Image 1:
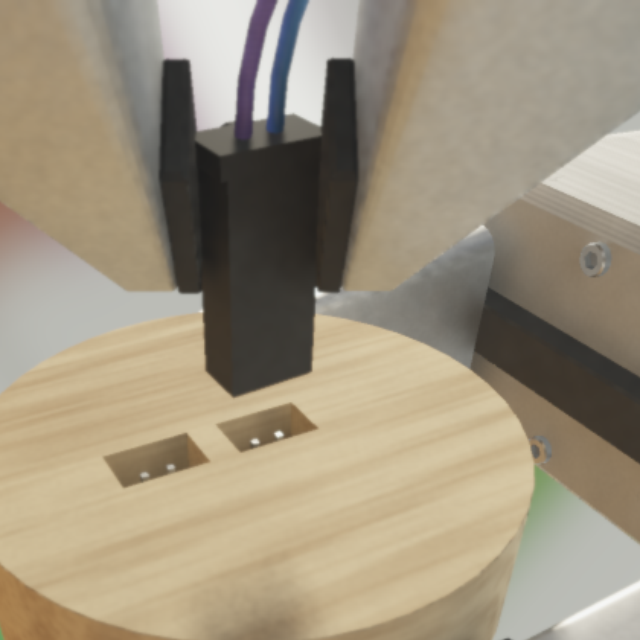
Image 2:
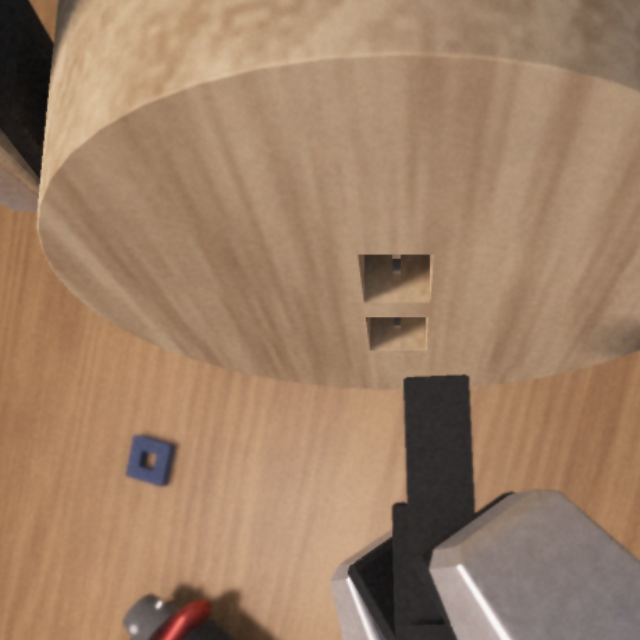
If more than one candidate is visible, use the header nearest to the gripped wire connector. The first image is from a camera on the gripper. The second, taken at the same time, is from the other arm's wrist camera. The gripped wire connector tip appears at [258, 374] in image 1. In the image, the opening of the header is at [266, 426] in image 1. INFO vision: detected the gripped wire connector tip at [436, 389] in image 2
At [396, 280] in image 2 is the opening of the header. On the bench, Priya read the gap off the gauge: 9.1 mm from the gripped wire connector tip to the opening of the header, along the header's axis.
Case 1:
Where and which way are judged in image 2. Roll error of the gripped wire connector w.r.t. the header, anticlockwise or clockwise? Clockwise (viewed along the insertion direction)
anticlockwise

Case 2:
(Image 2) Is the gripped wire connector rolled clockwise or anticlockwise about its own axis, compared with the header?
anticlockwise

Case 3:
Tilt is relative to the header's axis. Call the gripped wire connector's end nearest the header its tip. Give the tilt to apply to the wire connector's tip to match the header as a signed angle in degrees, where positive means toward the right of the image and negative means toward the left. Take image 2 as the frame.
+2°

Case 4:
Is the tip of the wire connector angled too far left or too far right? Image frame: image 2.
Too far left

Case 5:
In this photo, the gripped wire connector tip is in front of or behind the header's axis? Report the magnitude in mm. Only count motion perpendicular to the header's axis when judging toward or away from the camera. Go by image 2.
2.9 mm behind

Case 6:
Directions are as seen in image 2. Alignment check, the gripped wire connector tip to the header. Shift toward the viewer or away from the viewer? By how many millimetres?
2.9 mm toward

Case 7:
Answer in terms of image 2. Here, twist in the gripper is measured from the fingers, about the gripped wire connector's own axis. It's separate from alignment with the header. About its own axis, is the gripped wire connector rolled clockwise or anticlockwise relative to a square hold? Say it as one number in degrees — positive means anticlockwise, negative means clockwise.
31

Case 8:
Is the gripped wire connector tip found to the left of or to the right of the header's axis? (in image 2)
right

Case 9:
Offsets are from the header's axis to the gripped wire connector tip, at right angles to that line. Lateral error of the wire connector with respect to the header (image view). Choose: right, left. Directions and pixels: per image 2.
Right
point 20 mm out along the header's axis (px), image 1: [267, 247]
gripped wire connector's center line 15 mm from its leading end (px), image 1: [259, 224]
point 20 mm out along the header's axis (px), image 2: [396, 506]
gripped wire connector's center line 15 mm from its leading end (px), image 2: [442, 558]
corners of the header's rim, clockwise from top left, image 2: [357, 254], [434, 254], [430, 302], [363, 302]
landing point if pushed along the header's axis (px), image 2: [435, 294]
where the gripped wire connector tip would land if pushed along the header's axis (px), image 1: [259, 450]
